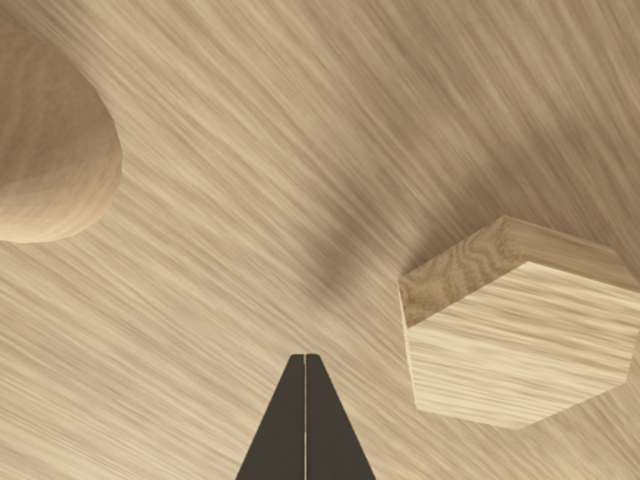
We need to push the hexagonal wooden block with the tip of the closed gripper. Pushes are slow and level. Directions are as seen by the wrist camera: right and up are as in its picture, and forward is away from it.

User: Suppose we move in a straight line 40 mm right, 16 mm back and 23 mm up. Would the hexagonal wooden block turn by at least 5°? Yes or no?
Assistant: Yes

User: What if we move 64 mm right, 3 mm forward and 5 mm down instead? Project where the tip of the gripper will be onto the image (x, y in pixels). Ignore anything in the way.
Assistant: (537, 375)
